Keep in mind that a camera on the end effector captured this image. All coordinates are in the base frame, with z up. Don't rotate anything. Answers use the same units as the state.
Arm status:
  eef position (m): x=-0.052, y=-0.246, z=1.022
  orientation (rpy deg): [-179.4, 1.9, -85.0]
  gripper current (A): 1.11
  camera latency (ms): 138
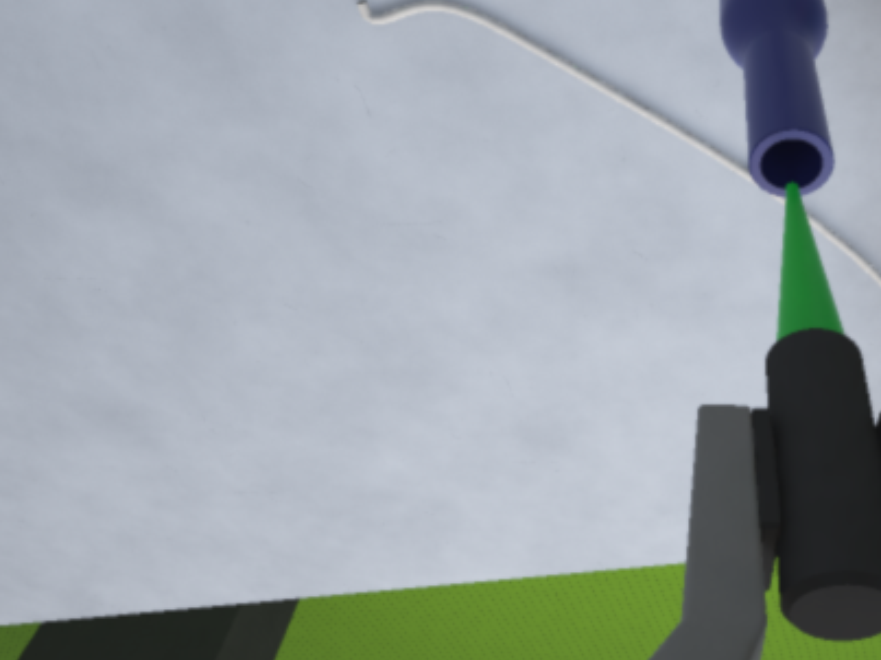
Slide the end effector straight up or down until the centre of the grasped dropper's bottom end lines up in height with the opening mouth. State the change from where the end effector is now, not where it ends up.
x=0.000, y=0.000, z=-0.007
